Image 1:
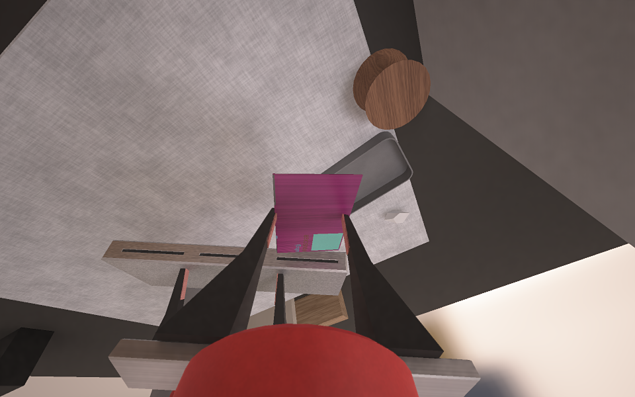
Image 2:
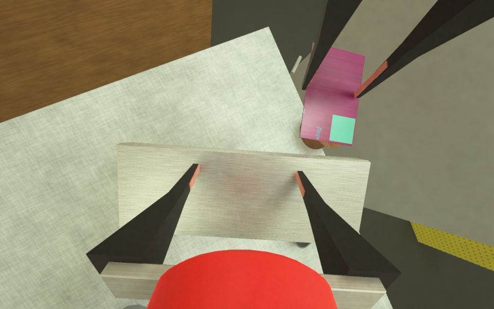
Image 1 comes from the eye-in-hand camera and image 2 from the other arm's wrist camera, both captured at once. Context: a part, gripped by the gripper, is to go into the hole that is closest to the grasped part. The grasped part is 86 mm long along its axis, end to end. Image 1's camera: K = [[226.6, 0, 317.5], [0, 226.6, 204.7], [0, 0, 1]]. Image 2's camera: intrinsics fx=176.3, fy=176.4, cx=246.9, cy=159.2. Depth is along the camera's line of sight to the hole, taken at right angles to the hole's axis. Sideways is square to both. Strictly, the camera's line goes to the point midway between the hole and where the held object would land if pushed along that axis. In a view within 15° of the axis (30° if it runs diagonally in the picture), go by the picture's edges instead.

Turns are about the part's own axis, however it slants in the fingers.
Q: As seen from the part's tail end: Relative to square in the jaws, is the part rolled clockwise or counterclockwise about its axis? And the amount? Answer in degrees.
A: counterclockwise, 8.4°

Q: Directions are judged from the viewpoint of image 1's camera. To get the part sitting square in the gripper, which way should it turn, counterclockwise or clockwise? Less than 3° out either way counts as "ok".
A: clockwise

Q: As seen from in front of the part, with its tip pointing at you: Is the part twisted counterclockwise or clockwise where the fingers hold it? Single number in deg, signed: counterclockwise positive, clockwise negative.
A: -8.4

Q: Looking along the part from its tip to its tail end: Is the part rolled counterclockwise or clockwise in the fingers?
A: clockwise
